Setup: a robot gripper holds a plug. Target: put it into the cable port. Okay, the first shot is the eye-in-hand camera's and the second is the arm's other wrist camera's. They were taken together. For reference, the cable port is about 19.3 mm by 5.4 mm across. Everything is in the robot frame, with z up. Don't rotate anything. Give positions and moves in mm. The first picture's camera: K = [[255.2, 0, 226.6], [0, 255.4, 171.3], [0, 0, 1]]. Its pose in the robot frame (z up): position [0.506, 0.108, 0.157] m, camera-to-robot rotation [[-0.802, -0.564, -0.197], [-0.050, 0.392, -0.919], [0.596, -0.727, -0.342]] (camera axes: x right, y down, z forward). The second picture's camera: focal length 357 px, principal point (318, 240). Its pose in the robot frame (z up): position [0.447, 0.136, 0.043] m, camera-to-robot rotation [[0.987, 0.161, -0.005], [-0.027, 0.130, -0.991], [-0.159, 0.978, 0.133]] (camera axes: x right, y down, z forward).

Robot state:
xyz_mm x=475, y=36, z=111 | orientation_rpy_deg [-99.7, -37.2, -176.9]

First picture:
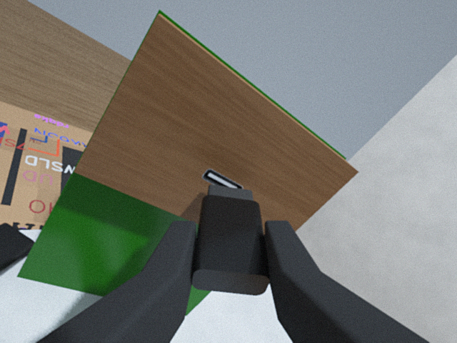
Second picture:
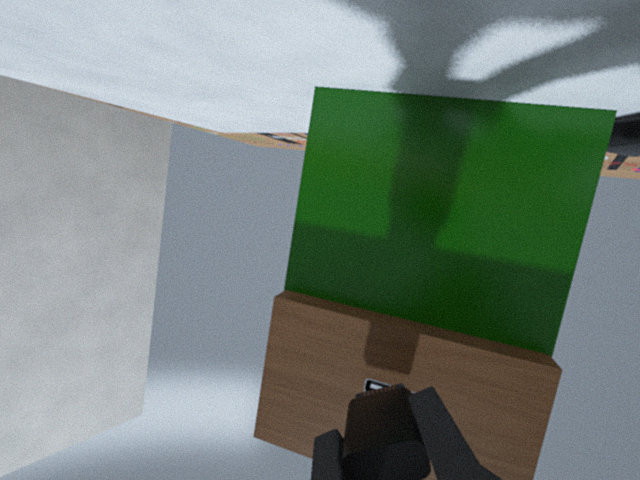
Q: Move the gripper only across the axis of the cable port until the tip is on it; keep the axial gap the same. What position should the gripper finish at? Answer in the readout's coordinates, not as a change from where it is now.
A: x=478, y=37, z=111
